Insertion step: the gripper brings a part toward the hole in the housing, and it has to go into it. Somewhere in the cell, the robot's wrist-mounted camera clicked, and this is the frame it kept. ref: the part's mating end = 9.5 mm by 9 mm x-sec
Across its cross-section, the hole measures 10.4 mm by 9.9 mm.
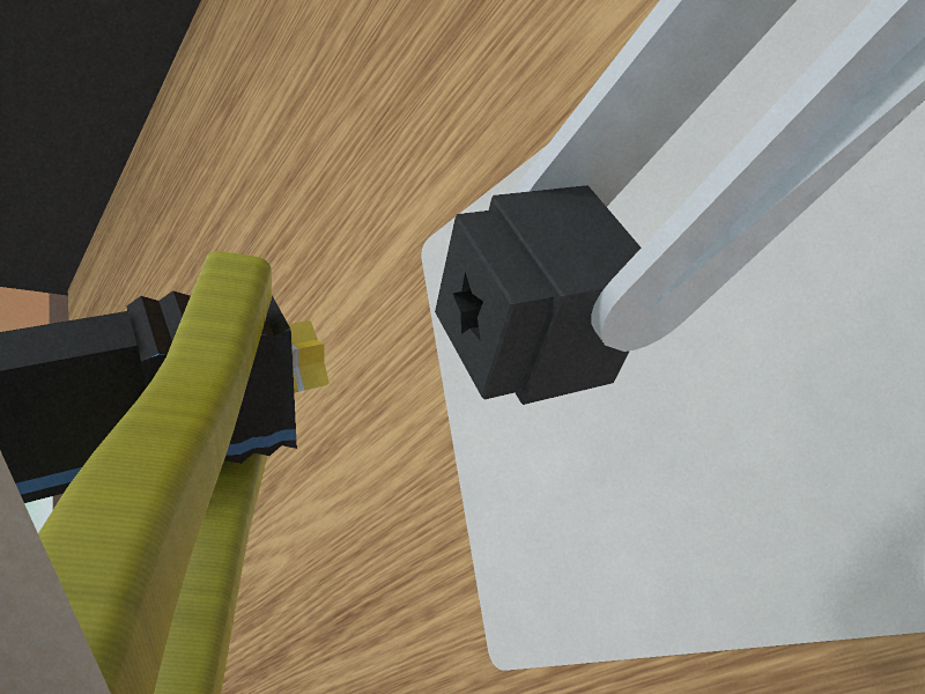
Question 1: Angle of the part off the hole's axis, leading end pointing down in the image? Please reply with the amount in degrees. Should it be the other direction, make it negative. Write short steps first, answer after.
Leading end at (318, 355)
30 mm back along its center line: (75, 407)
If it were straight, that would be at (74, 400)
The difference has a component of 6.3 px down in the image
At about 8.34 px/mm, that's 6.3 / 8.34 = 0.8 mm
Its tail end leans asin(0.8 / 30) = 2° that way, so its leading end points up in the image
=> -2

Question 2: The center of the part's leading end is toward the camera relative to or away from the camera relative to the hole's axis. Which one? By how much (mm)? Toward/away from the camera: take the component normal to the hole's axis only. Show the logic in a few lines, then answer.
Leading end at (318, 355), hole at (468, 308)
Gap along the axis ≈ 22.6 mm
Pushed straight in, it lands at (466, 328)
Its miss has a component of 5.5 px away from the camera
Scale that way ≈ 2.78 px/mm
Offset = 5.5 / 2.78 = 2.0 mm
=> Away, 2.0 mm

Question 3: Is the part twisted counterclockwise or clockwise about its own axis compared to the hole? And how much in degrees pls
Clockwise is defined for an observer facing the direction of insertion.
Counterclockwise, 12°

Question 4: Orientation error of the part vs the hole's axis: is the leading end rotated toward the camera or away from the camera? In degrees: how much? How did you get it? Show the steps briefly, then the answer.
If it were straight, the part would be seen about 78° from end-on
It's seen about 76° from end-on
Its tail end leans 78 - 76 = 2° toward the camera, so its leading end points away from the camera
=> Away, 2°
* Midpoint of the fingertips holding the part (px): (246, 349)
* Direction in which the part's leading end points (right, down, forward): [0.88, -0.20, 0.42]
